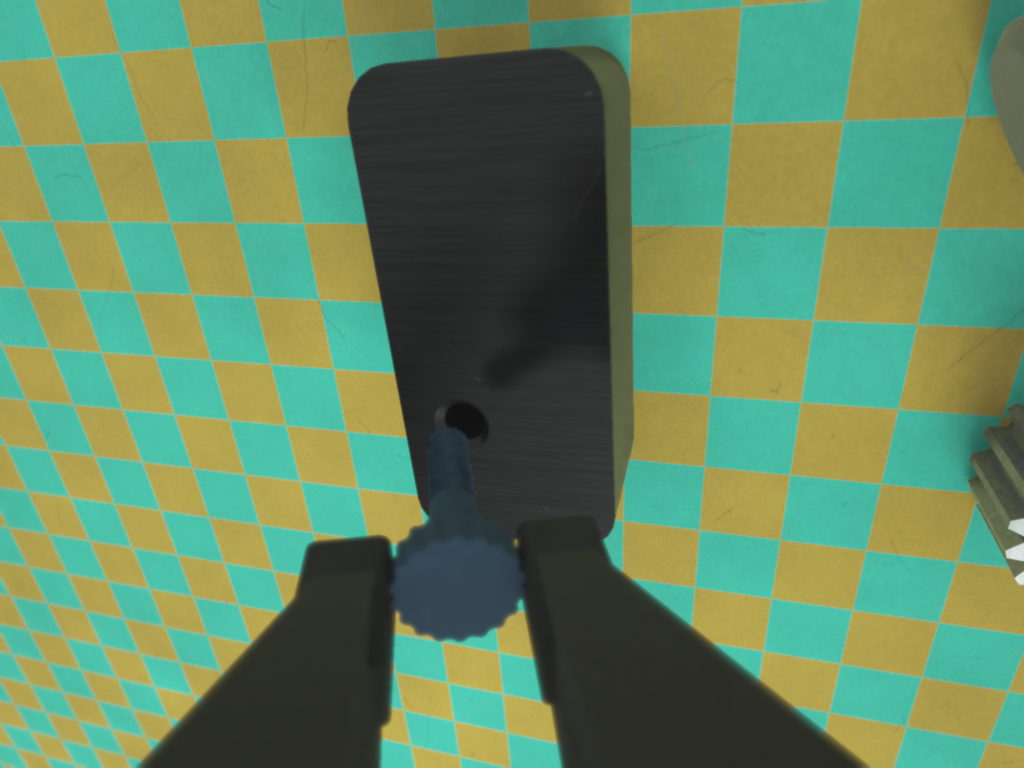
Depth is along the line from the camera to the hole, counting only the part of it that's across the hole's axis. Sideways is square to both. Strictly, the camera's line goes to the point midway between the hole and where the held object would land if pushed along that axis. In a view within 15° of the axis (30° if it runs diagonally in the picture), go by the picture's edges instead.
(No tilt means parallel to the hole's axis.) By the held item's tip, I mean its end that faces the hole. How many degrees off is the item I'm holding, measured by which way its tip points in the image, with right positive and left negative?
-18.4°
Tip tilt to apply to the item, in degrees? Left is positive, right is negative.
-18.4°
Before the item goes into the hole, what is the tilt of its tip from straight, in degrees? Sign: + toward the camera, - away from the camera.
-14.3°
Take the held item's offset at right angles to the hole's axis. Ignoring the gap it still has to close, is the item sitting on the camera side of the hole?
Yes
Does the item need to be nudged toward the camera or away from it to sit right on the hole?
Away from it
